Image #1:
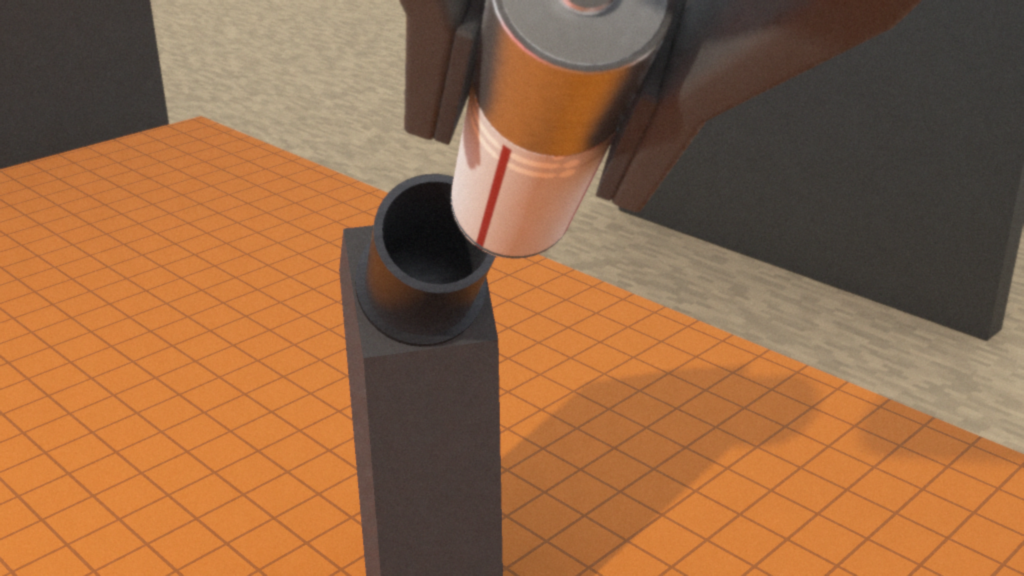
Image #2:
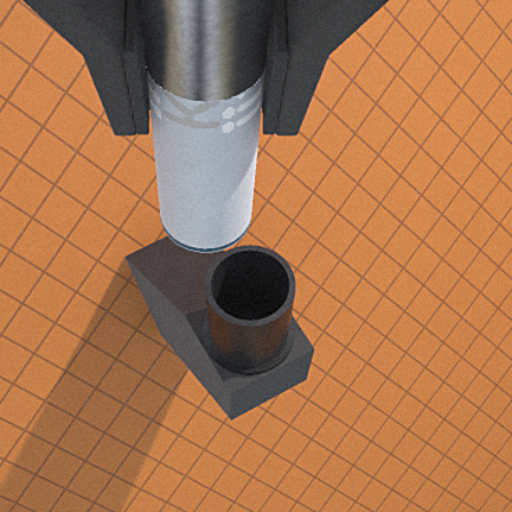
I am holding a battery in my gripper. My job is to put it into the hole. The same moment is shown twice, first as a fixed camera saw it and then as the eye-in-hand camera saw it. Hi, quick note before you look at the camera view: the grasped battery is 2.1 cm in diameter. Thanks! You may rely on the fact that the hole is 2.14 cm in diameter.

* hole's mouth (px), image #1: (437, 232)
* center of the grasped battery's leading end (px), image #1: (513, 200)
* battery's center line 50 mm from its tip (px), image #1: (557, 67)
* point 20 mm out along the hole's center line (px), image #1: (449, 192)
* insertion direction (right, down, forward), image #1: [-0.17, 0.31, 0.94]
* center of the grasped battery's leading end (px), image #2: (205, 215)
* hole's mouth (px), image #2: (250, 284)
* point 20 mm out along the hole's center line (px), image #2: (251, 247)
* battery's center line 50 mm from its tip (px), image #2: (205, 36)
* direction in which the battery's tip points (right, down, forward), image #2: [0.00, 0.46, 0.89]
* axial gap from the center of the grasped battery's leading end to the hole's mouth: 0.0311 m
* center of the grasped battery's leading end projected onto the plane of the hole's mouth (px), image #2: (210, 278)
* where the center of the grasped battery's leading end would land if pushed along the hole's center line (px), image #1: (485, 260)
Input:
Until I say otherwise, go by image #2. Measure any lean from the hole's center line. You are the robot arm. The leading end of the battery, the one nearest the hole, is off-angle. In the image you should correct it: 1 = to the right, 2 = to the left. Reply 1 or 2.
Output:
1
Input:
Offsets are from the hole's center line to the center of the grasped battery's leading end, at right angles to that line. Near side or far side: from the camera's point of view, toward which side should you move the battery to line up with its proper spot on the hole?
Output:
Near side
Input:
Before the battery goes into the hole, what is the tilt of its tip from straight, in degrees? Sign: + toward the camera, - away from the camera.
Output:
+3°
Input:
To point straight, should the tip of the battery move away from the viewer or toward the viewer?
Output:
away
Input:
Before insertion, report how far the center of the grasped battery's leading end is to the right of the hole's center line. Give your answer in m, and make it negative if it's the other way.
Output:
-0.0106
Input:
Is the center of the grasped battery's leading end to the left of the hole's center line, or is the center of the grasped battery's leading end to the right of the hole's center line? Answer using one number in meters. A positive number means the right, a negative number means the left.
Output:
-0.0106
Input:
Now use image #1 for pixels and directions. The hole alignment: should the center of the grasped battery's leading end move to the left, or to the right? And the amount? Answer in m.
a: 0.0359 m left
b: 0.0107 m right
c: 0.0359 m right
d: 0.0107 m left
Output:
d
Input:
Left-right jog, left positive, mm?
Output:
10.7 mm
